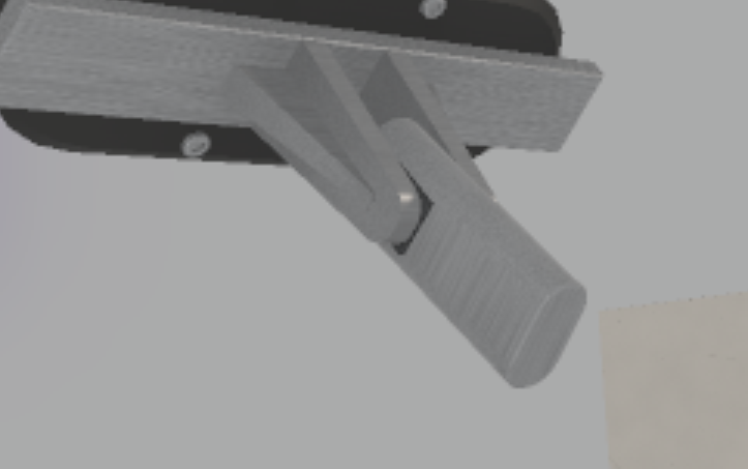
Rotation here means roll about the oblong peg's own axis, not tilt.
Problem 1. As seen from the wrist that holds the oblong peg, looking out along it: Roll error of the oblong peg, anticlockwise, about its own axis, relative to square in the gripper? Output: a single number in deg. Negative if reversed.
0.0
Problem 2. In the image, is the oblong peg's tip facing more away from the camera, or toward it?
toward
